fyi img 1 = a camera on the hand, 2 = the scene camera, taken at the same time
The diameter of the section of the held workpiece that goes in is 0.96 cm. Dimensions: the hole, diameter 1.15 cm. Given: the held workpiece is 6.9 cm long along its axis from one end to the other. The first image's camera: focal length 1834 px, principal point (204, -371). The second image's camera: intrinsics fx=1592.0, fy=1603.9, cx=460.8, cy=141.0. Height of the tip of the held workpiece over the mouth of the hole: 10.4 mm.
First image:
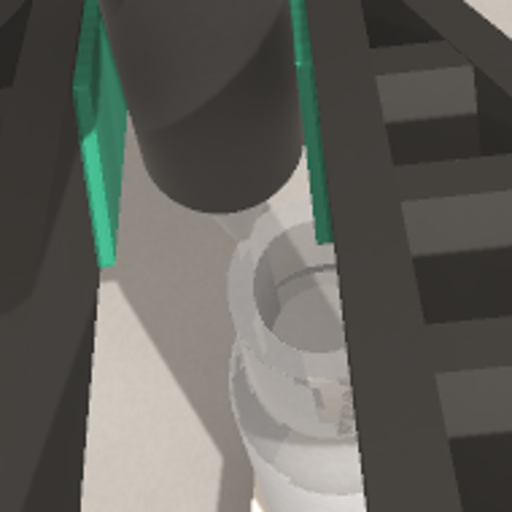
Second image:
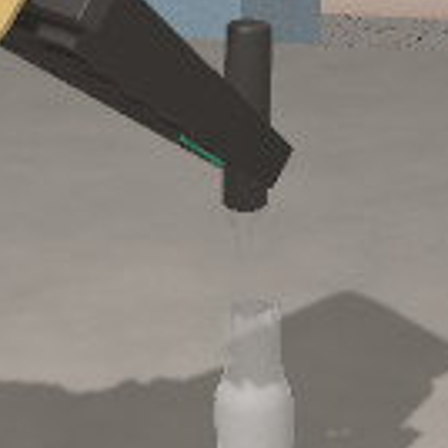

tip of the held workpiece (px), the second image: (243, 264)
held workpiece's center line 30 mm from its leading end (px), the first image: (207, 61)
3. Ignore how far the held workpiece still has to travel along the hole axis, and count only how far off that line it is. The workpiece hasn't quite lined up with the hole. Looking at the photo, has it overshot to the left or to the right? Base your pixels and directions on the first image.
It has overshot to the left.
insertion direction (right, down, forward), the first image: [0.11, 0.61, 0.78]
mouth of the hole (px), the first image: (318, 285)
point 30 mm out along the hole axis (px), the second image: (248, 204)
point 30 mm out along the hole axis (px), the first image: (292, 152)
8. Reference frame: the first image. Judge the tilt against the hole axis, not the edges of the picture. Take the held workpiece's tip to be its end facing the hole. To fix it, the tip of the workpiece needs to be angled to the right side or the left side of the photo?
It needs to be angled to the right side.
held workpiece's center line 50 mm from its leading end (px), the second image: (247, 90)
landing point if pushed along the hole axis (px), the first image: (252, 272)
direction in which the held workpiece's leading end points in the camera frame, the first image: [0.09, 0.65, 0.75]
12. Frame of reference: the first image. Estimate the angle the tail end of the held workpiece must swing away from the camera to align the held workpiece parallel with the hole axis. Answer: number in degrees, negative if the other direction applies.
-2.4
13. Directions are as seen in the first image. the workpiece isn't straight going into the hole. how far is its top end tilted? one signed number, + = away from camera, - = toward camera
+2.4°
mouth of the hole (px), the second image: (251, 306)
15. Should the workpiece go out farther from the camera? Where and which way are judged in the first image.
No
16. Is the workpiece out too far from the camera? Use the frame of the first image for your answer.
Yes
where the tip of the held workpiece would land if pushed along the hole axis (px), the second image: (243, 299)
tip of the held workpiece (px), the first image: (241, 230)
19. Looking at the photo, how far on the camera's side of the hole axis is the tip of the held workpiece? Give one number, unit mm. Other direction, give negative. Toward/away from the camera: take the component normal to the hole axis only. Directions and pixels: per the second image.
-6
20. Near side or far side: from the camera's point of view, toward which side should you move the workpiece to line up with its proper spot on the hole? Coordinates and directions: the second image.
Near side
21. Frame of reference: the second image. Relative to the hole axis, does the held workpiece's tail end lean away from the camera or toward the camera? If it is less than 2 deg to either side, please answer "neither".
neither
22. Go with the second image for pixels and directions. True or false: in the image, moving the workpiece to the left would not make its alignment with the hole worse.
False
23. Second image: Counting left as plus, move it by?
-2 mm
